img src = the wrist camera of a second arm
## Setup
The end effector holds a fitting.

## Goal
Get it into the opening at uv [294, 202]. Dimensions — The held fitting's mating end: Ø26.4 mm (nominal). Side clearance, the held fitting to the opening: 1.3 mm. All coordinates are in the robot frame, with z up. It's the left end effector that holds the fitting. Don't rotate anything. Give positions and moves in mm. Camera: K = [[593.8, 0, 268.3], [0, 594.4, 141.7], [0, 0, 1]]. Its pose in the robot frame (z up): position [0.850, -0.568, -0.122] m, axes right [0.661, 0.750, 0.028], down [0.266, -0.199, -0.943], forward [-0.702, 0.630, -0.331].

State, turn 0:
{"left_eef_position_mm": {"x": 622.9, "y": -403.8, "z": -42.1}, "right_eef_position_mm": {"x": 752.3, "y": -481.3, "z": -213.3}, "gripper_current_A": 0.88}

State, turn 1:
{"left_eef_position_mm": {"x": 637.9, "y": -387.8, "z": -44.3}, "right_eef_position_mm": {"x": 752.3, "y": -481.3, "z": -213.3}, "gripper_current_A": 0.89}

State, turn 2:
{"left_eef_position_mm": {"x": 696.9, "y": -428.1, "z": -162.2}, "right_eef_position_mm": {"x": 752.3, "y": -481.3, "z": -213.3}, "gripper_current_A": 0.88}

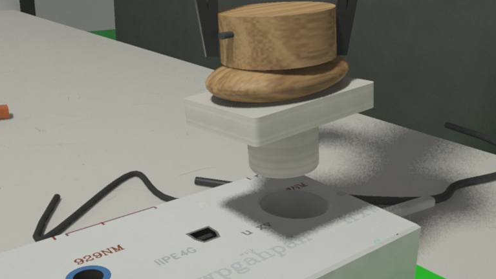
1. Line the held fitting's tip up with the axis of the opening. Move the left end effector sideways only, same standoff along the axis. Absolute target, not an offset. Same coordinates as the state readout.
{"x": 686.6, "y": -411.7, "z": -162.2}
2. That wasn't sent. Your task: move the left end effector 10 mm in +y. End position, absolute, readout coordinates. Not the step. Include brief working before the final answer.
Now at {"x": 696.9, "y": -428.1, "z": -162.2}
Move by {"x": 0.0, "y": 10.0, "z": 0.0}
x: 696.9 + 0.0 = 696.9
y: -428.1 + 10.0 = -418.1
z: -162.2 + 0.0 = -162.2
=> {"x": 696.9, "y": -418.1, "z": -162.2}
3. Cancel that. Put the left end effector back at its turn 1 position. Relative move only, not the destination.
{"x": -59.0, "y": 40.3, "z": 117.9}
